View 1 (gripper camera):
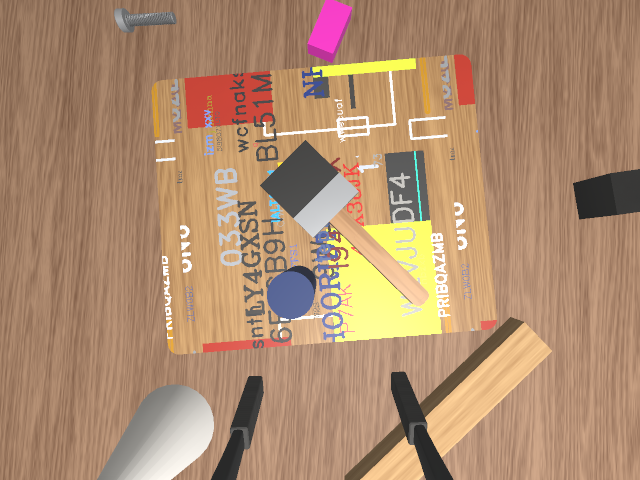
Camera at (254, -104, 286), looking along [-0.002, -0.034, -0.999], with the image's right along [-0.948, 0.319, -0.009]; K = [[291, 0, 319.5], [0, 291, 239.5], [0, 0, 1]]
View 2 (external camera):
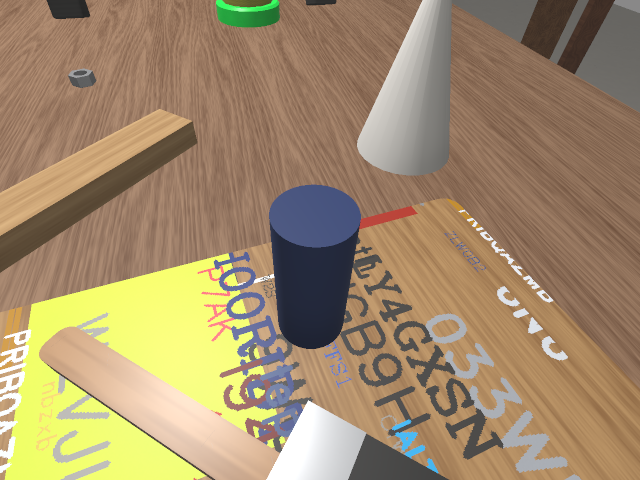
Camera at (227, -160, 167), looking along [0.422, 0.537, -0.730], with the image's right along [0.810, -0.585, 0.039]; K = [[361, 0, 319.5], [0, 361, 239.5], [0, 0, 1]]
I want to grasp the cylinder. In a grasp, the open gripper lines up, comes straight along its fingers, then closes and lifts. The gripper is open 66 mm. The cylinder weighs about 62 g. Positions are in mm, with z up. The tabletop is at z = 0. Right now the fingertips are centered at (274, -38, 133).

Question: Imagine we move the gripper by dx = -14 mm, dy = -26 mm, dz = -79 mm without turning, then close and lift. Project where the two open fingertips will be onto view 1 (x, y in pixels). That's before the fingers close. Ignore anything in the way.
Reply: (290, 301) and (373, 298)

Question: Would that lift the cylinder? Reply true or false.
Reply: false

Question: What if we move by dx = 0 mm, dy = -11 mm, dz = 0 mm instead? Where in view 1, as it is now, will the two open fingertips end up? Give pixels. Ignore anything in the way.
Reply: (256, 363) and (383, 360)

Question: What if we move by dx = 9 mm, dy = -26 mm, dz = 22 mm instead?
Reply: (217, 357) and (365, 353)

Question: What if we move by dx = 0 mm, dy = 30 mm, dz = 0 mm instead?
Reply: (281, 440) and (409, 436)

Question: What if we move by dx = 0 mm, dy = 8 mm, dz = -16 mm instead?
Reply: (273, 384) and (388, 381)

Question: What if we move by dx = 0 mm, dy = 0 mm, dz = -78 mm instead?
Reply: (284, 338) and (368, 335)

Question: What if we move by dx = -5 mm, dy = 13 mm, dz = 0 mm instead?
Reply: (280, 405) and (408, 401)

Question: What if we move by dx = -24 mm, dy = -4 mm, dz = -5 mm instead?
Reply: (304, 358) and (428, 355)

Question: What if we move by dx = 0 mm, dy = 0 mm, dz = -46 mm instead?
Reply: (277, 353) and (374, 350)
